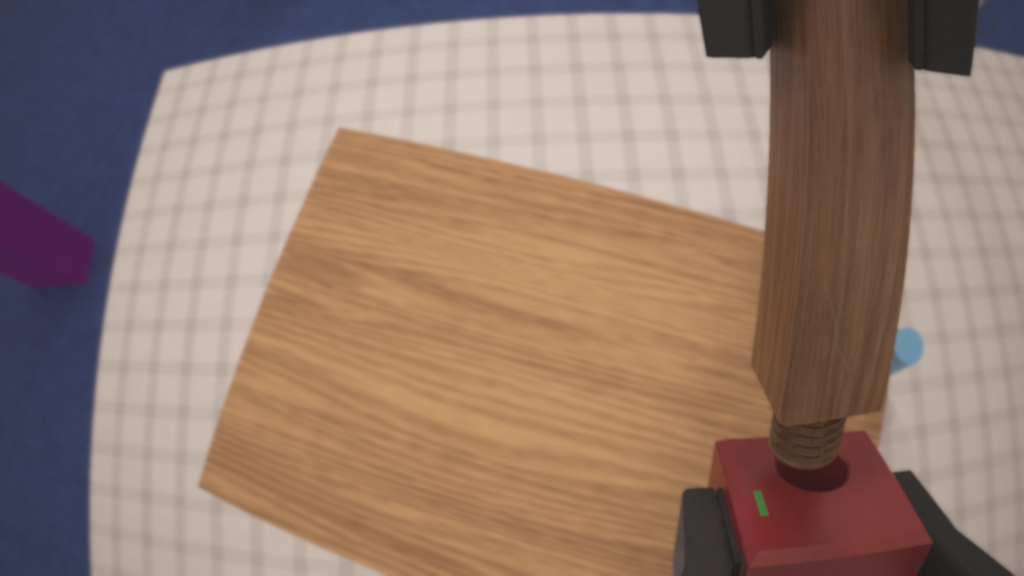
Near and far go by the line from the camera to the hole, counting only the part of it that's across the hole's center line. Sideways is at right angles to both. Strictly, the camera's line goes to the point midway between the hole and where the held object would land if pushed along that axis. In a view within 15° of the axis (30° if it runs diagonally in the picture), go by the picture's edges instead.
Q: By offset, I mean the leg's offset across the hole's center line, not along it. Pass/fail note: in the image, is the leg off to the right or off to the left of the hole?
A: Off to the left
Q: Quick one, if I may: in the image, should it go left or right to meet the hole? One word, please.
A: right
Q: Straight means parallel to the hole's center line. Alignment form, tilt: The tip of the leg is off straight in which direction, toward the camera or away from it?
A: The tip is off straight by 5° away from the camera.
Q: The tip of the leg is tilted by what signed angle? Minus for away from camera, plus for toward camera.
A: -5°
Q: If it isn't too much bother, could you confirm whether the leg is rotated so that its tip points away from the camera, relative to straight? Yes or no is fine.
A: Yes
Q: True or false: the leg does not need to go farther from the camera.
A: False
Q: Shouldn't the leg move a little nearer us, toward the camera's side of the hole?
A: No
